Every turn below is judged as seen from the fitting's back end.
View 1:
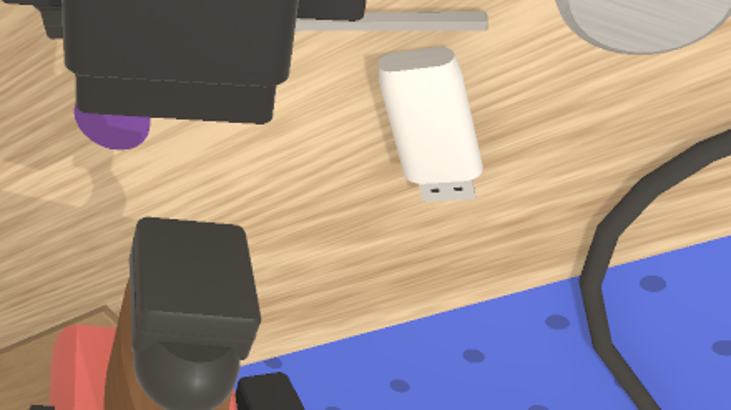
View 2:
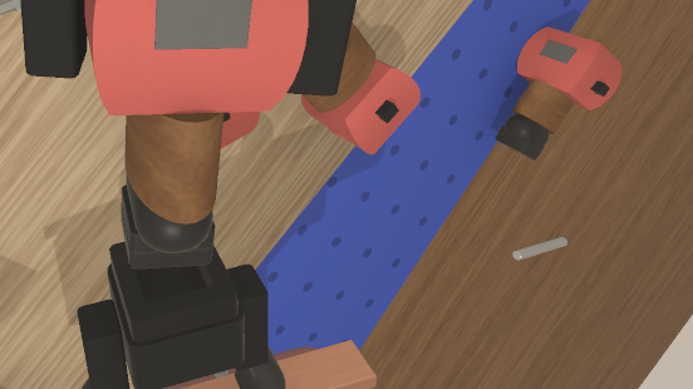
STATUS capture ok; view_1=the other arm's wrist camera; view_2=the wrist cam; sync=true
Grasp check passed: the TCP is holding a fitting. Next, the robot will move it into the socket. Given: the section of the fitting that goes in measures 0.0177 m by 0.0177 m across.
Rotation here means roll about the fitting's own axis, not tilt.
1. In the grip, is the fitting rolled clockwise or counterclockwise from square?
counterclockwise
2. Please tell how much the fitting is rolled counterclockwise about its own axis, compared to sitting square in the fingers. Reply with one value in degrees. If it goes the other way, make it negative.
13
